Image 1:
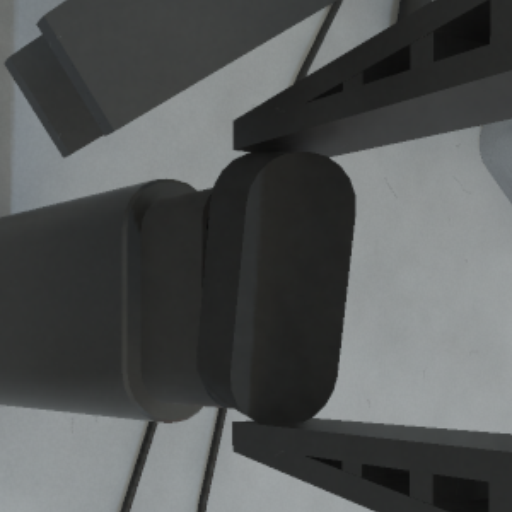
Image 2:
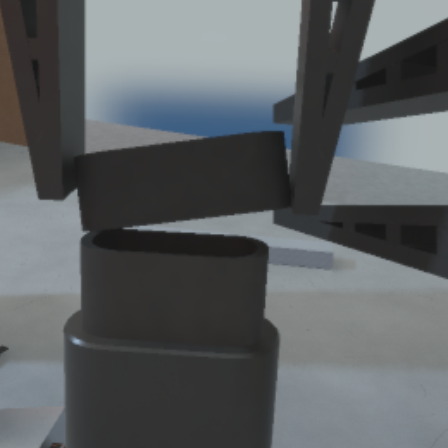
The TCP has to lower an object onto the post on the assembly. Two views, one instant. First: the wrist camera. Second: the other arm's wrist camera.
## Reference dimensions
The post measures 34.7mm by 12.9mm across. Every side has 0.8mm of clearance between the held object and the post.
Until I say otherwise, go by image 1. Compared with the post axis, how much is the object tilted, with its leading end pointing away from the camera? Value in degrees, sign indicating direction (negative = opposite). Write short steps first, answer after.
If it were straight, the object would be seen about 40° from end-on
It's seen about 25° from end-on
Its back end leans 40 - 25 = 15° toward the camera, so its leading end points away from the camera
Answer: 15
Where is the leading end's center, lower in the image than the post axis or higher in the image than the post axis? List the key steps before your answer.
Leading end at [254, 281], post at [235, 296]
Gap along the axis ≈ 4.7 mm
Pushed straight on, it lands at [234, 282]
Its miss has a component of 14.1 px up in the image
Scale that way ≈ 6.45 px/mm
Offset = 14.1 / 6.45 = 2.2 mm
Answer: higher
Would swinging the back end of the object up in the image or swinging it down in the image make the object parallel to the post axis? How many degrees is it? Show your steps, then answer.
Leading end at [254, 281]
10 mm back along its center line: [282, 289]
If it were straight, that would be at [298, 277]
The difference has a component of 10.6 px down in the image
At about 7.02 px/mm, that's 10.6 / 7.02 = 1.5 mm
Its back end leans asin(1.5 / 10) = 9° that way, so its leading end points up in the image
Answer: up, 9°
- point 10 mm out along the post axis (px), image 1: [278, 294]
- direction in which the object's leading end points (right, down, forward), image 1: [-0.29, -0.18, 0.94]
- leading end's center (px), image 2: [187, 219]
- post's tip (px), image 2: [174, 243]
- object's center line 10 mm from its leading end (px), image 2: [180, 165]
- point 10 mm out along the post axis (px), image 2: [176, 190]
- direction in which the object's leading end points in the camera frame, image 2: [0.12, 0.99, 0.01]
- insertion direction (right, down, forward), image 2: [-0.04, 0.96, 0.28]
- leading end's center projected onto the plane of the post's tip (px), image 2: [186, 243]
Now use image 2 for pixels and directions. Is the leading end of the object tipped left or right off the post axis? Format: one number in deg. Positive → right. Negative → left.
9
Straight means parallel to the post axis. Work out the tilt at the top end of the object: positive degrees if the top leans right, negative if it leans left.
-9°
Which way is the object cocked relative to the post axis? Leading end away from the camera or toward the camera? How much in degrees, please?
toward, 16°
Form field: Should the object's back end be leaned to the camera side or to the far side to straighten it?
The back end should be leaned 16° to the camera side.
